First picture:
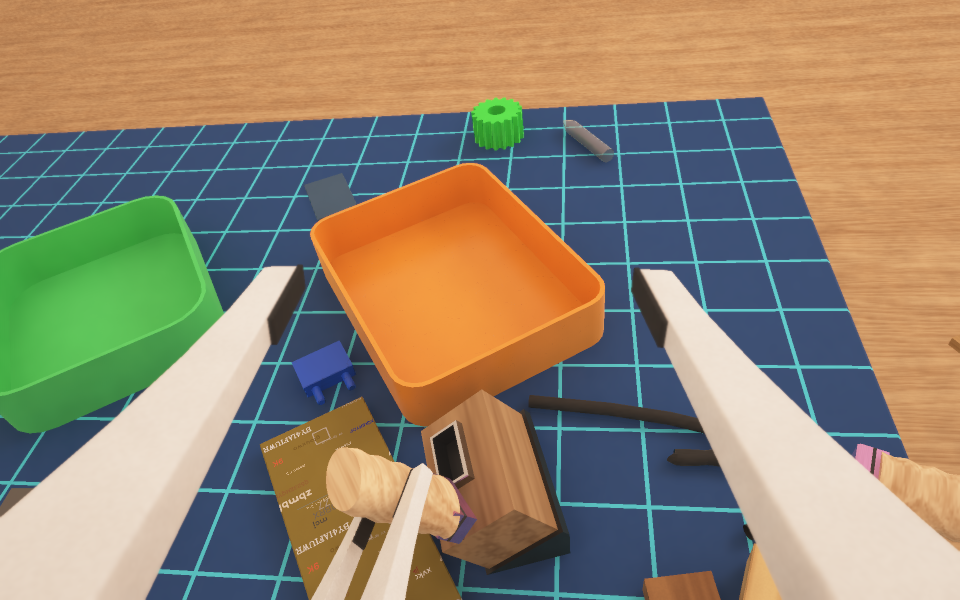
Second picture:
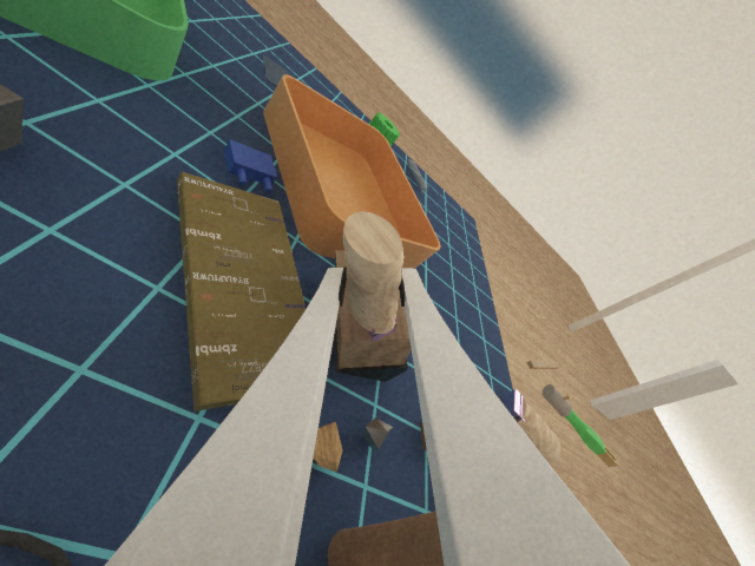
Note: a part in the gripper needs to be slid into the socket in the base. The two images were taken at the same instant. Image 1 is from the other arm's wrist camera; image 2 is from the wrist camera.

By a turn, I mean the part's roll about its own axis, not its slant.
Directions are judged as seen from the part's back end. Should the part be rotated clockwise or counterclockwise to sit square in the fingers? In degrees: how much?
Clockwise, 28.3°

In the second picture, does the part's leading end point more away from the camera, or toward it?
Away

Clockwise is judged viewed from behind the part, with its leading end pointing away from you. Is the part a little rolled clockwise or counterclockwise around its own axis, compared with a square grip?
Counterclockwise

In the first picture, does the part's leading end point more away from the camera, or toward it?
Away
